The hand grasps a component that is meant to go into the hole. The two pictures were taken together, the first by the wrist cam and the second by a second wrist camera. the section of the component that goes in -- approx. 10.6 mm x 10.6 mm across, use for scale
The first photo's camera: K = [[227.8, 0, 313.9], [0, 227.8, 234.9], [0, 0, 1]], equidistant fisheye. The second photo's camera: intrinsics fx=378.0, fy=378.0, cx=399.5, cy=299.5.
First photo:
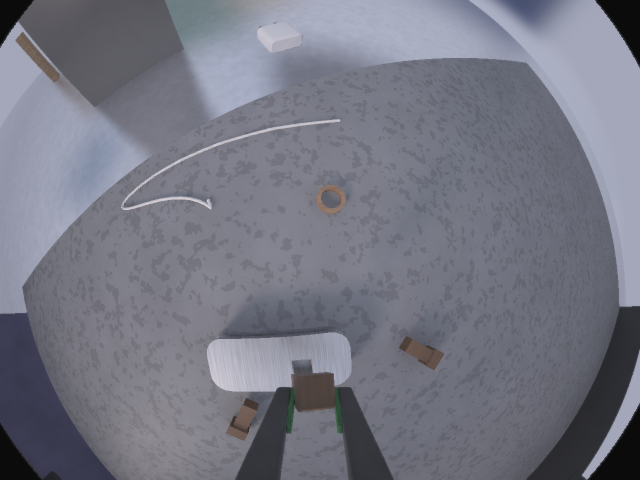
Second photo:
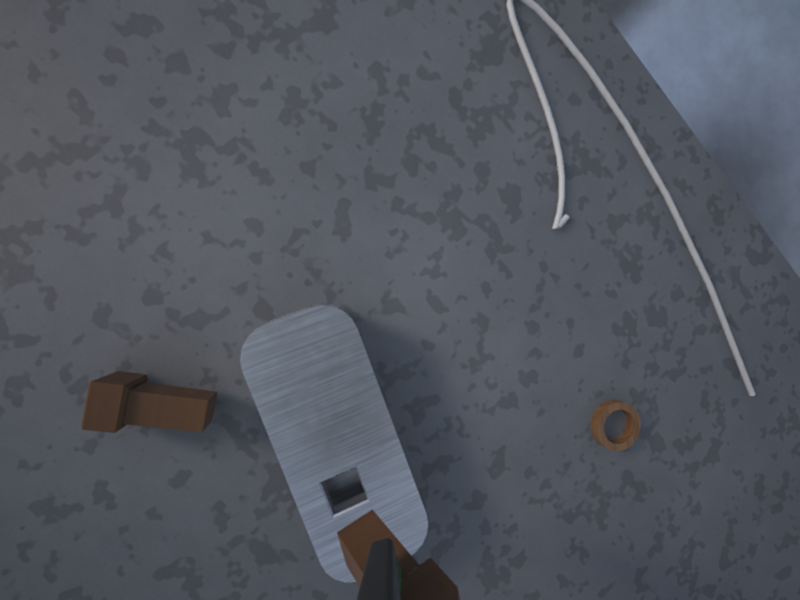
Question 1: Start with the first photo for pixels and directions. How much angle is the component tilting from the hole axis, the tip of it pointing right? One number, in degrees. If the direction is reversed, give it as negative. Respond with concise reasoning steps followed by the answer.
Tip at (301, 383)
30 mm back along its center line: (314, 391)
If it were straight, that would be at (303, 414)
The difference has a component of 12.7 px right
At about 2.53 px/mm, that's 12.7 / 2.53 = 5.0 mm
Its back end leans asin(5.0 / 30) = 10° that way, so its tip points left
Answer: -10

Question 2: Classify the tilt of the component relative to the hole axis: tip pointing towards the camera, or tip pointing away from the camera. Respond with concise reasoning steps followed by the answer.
Tip at (301, 383)
30 mm back along its center line: (314, 391)
If it were straight, that would be at (303, 414)
The difference has a component of 19.2 px towards the camera
At about 1.95 px/mm, that's 19.2 / 1.95 = 9.8 mm
Its back end leans asin(9.8 / 30) = 19° that way, so its tip points away from the camera
Answer: away

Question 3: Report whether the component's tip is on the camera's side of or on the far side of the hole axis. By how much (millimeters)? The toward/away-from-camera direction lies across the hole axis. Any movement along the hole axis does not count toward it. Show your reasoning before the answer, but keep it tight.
The first photo: tip at (301, 383), hole at (302, 368)
The second photo: tip at (359, 536), hole at (344, 492)
Let g be the gap along the axis, d the offset away from the first photo's camera, and s the offset to the right in the first photo
s ≈ -1.2 mm
In the first photo it looks 7.8 mm out along the axis: 0.4 g + 0.91 d + 0.01 s = 7.8
In the second photo it looks 3.0 mm across the axis (right is positive): -0.97 d + 0.23 s = 3.0
Solving: g = 27.2 mm, d = -3.4 mm
Answer: camera's side, 3.4 mm

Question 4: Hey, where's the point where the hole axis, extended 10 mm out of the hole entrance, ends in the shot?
(303, 375)

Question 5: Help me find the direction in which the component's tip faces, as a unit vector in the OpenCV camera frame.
[-0.22, 0.49, 0.84]

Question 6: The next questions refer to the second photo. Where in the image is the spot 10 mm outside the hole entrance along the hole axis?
(346, 509)

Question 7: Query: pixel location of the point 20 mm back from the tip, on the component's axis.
(399, 592)

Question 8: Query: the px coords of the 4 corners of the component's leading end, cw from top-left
(336, 532), (372, 509), (380, 541), (346, 565)

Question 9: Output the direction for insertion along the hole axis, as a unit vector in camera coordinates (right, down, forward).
[-0.18, -0.03, 0.98]

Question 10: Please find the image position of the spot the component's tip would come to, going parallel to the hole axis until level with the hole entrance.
(353, 484)

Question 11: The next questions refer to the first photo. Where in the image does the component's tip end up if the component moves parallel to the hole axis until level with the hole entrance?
(300, 364)

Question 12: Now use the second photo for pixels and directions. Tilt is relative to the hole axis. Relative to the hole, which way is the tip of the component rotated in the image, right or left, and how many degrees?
Left, 21 degrees

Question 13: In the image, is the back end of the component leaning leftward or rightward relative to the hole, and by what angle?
Rightward, 21°
